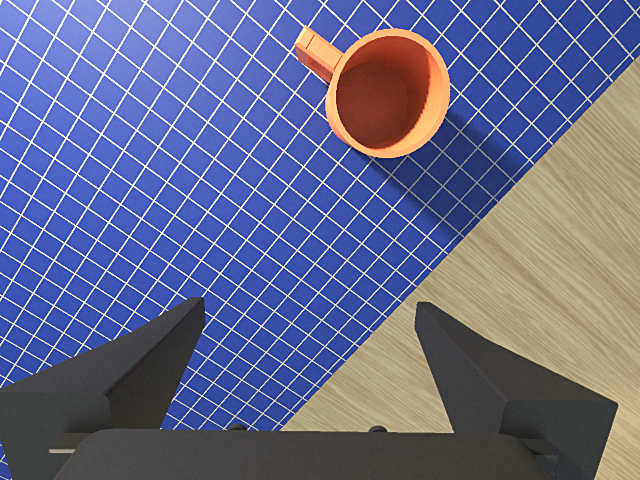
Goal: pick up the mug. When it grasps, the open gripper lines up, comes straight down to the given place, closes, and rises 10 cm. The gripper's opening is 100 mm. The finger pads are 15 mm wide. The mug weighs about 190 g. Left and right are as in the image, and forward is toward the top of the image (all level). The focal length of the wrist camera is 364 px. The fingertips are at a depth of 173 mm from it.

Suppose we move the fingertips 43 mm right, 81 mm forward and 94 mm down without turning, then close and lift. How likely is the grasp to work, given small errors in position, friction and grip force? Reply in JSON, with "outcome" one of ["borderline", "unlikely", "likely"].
{"outcome": "likely"}

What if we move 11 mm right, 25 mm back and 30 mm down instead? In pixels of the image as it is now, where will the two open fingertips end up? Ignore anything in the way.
(244, 324) and (417, 327)

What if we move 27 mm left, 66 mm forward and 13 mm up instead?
(109, 173) and (369, 180)

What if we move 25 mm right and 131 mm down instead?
(281, 232) and (403, 235)

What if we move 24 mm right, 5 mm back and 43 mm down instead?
(267, 282) and (435, 286)

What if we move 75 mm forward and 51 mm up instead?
(127, 157) and (482, 167)

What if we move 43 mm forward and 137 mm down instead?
(249, 179) and (374, 182)

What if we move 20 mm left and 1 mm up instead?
(160, 311) and (373, 315)

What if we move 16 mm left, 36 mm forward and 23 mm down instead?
(179, 224) and (377, 229)
